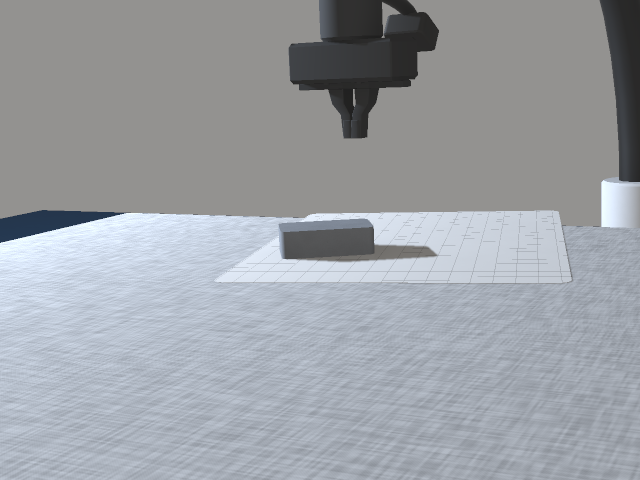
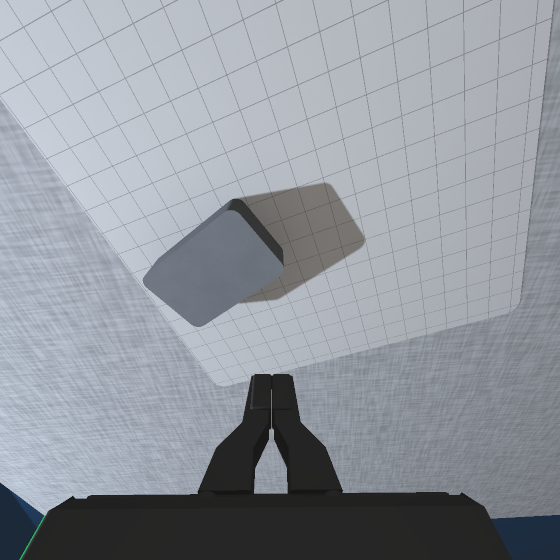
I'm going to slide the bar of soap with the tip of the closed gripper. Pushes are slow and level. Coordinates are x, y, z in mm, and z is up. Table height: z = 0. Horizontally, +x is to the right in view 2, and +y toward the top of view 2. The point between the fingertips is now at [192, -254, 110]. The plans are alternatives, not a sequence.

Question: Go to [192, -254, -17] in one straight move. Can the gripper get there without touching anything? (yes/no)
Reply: no

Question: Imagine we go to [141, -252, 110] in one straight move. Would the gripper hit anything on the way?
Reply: No.

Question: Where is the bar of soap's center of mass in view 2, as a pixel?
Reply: [216, 266]

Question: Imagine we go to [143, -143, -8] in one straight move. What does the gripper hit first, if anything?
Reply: The table

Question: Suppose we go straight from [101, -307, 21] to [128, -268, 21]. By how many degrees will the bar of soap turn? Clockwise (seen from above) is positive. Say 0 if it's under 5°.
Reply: 0

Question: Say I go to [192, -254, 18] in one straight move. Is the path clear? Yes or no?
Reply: No

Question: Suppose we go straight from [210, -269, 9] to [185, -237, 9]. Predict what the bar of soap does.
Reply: It slides, and turns counterclockwise by about 20° (seen from above).

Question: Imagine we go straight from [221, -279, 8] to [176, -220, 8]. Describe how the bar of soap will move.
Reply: It slides, and turns counterclockwise by about 40° (seen from above).

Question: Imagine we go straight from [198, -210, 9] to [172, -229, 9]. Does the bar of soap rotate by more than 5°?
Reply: No

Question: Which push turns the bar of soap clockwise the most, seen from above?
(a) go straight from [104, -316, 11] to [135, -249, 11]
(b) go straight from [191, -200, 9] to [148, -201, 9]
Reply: (a)
